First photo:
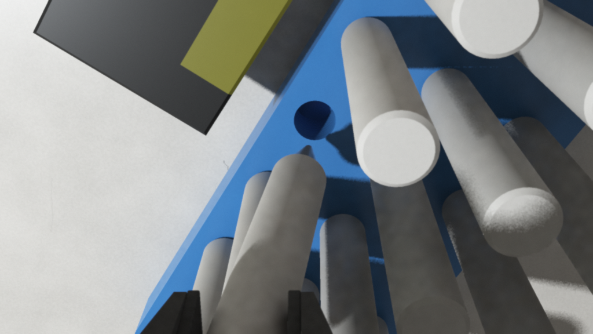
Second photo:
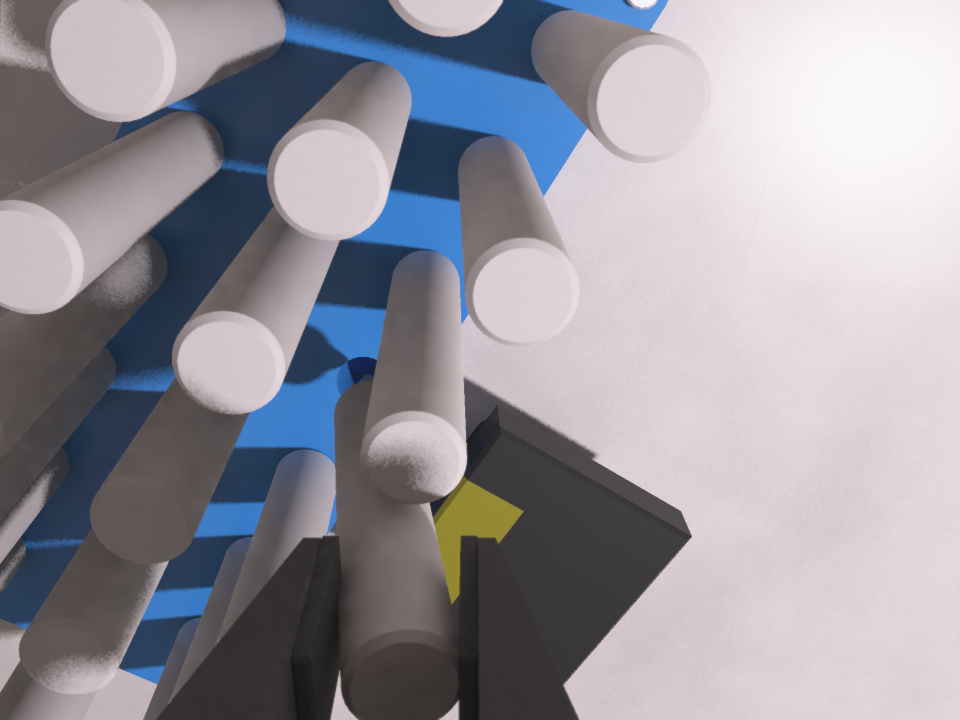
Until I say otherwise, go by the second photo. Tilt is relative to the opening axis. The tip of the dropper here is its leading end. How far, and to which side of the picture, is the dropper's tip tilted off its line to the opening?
6.4° to the left

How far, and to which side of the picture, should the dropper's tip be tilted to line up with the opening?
6.4° to the right

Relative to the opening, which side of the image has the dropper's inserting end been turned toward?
Left

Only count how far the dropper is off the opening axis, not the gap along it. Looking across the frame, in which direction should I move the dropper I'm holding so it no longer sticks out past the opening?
To the left.

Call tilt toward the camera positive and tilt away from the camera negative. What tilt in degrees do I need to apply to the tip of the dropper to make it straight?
+4.0°

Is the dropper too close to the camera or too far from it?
Too close

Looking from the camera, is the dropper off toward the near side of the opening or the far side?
Near side

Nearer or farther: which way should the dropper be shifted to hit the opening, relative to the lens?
Farther
